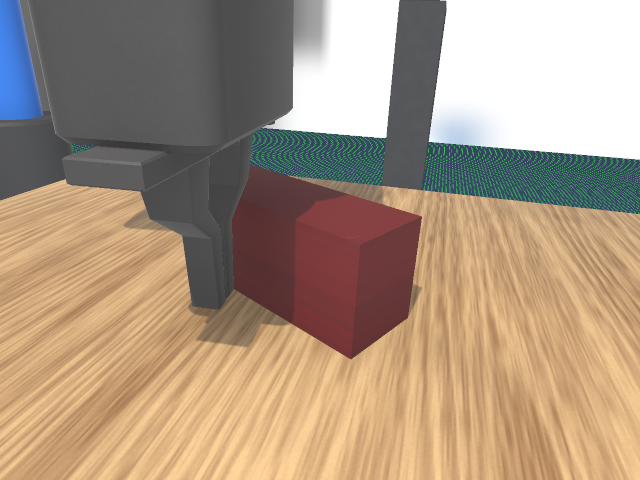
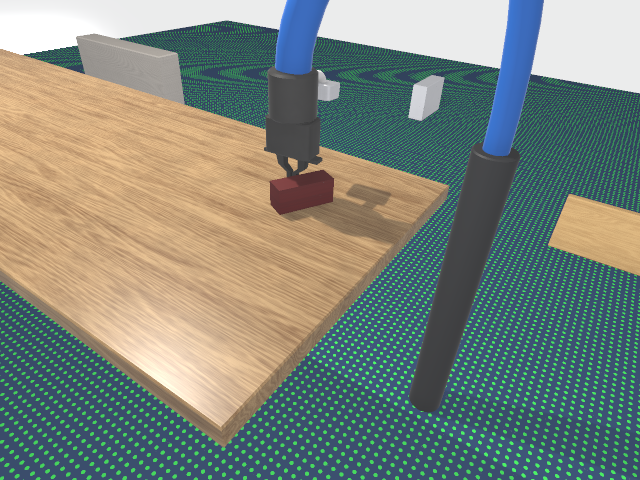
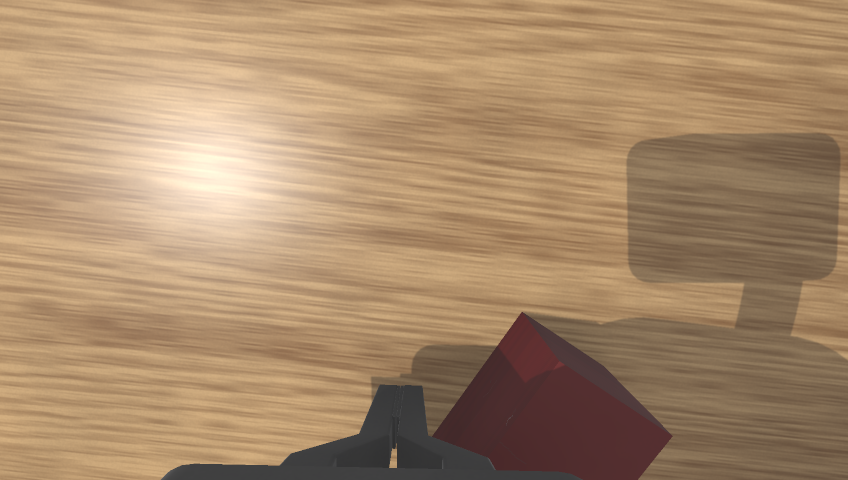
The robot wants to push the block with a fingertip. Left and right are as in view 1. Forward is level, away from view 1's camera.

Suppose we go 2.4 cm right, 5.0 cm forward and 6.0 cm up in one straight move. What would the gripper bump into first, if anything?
The block
